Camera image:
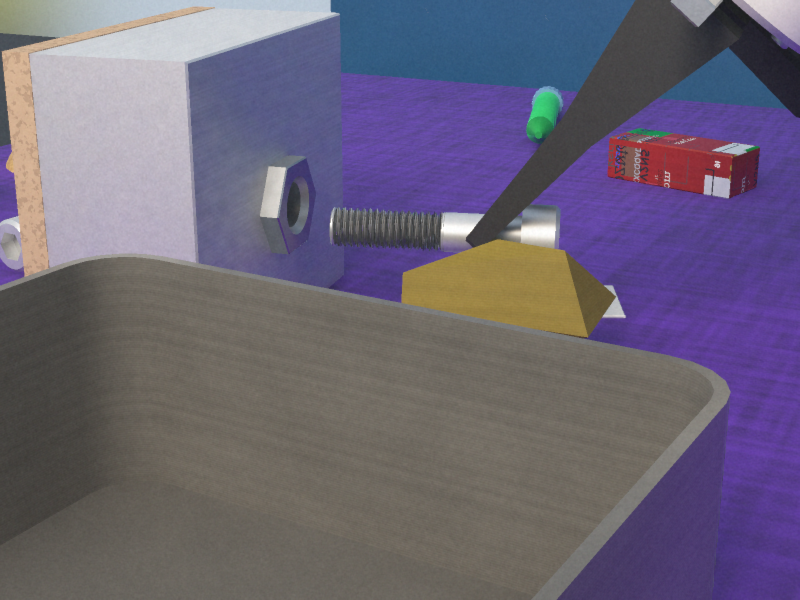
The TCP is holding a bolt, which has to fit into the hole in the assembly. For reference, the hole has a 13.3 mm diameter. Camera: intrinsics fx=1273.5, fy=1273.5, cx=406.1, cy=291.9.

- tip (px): [332, 226]
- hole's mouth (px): [298, 205]
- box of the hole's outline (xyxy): [289, 182, 306, 227]
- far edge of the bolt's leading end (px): [336, 226]
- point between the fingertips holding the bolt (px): [478, 238]
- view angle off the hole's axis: 68°
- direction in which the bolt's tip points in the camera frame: [-0.99, -0.05, 0.12]
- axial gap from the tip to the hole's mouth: 8.7 mm
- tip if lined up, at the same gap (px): [326, 207]
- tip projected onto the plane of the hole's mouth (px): [305, 224]

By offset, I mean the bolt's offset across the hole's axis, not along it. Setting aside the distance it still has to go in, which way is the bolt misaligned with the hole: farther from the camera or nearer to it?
Farther

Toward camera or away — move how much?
7.1 mm toward the camera.

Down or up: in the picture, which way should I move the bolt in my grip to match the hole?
up

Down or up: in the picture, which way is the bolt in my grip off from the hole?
down

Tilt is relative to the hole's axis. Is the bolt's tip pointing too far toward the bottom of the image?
Yes

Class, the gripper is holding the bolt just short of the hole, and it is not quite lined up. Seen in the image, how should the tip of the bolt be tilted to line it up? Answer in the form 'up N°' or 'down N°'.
up 2°

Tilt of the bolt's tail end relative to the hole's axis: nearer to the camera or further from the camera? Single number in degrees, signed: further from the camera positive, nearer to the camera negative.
10
